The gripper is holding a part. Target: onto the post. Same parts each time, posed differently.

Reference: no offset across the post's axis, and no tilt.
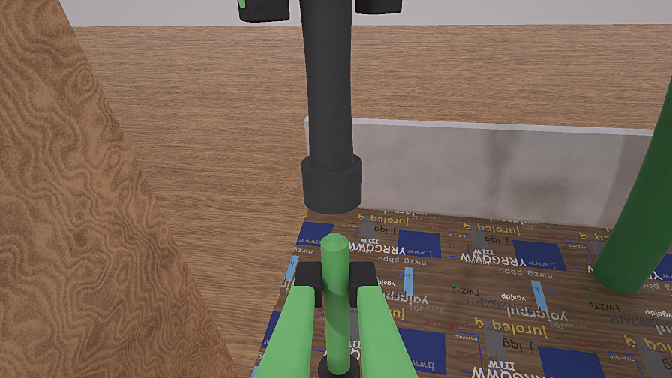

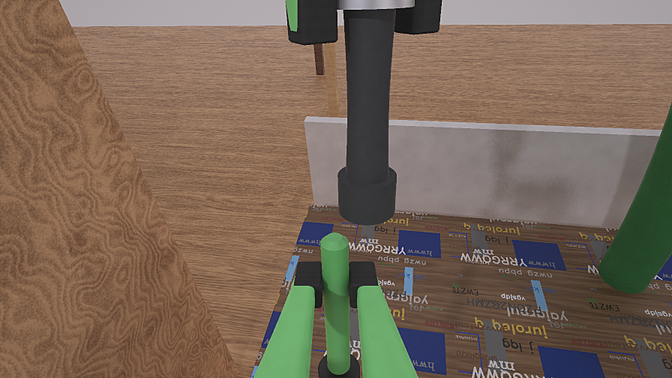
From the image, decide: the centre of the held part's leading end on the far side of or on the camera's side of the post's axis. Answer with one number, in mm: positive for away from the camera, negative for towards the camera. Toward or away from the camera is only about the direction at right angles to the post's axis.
2.0

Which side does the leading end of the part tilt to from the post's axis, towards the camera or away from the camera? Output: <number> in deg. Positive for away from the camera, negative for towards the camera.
0
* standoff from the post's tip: 8.6 mm

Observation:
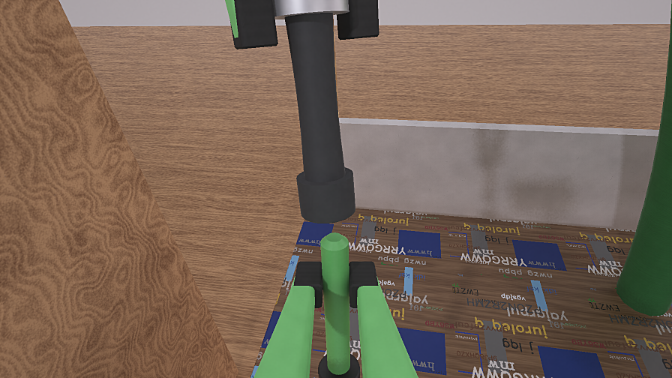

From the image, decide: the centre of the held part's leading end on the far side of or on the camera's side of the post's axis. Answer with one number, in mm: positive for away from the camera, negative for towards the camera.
3.9

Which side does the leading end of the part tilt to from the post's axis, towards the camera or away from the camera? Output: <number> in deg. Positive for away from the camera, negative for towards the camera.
-6
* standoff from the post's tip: 7.2 mm

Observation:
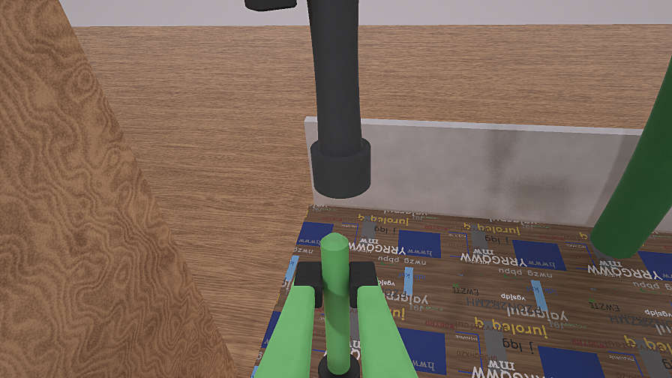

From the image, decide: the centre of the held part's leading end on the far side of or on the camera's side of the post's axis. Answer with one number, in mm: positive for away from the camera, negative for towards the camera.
3.7

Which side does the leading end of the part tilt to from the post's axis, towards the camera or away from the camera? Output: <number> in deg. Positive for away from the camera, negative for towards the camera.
5
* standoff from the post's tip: 17.1 mm

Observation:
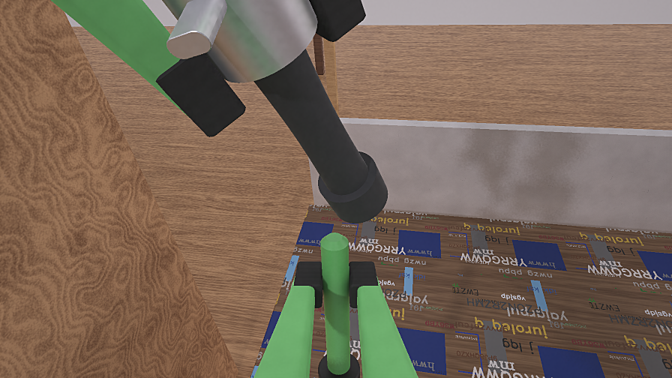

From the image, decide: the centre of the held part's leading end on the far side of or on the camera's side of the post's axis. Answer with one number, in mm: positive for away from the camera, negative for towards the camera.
1.4

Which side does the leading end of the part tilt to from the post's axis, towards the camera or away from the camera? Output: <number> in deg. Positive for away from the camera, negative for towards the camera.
27
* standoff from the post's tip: 13.1 mm
